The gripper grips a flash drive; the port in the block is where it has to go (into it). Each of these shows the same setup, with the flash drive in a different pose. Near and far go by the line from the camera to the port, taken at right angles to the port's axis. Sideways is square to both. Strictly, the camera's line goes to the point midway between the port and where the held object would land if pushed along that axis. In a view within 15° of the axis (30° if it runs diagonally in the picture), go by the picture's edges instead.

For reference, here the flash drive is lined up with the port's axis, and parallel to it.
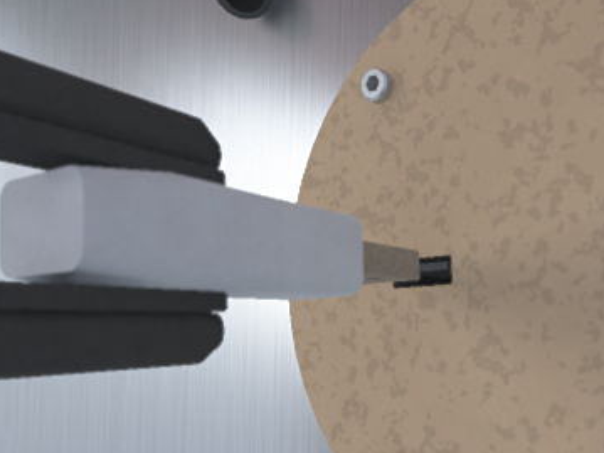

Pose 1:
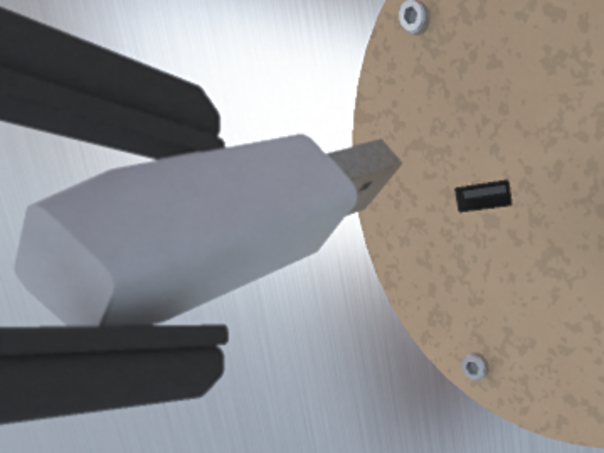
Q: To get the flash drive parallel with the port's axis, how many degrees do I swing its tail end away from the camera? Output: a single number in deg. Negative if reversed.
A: +2
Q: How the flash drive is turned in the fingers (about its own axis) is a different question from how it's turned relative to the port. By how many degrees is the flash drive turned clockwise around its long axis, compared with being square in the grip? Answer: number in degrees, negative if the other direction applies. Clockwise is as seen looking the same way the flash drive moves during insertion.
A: -29
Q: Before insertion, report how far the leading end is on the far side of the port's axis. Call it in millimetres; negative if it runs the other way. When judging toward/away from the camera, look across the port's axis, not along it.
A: +3.9
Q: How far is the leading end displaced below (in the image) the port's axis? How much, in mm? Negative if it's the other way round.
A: -3.2
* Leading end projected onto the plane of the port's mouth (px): [464, 179]

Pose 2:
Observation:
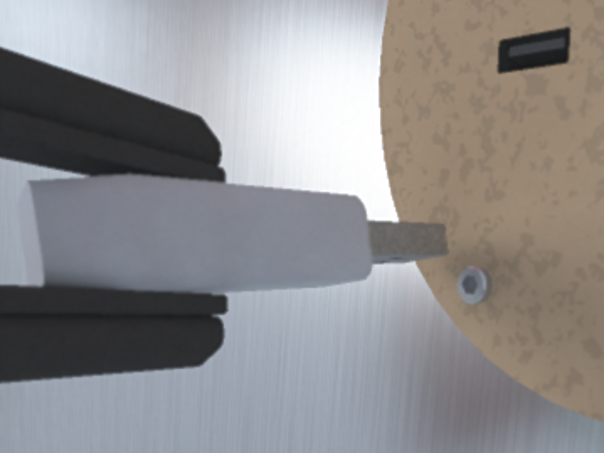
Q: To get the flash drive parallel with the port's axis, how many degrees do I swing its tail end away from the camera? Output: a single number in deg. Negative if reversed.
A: -8
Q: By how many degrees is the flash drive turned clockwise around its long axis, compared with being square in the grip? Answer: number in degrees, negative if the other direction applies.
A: 0
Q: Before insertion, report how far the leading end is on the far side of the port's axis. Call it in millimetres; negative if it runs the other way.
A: +3.7
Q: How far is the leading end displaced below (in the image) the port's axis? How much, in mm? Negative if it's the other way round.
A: +31.6
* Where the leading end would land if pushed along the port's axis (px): [449, 247]

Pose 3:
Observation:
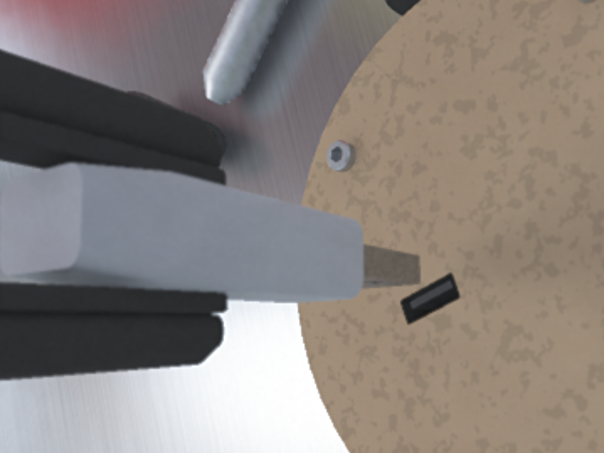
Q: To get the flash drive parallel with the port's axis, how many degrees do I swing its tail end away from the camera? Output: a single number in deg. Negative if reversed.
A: 0
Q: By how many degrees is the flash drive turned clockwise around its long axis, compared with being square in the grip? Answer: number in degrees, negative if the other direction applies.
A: 0
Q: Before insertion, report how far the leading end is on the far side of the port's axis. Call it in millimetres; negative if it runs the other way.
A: -1.0
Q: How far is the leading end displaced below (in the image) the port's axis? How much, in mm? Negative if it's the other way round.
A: -3.8
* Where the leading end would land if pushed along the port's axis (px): [435, 278]
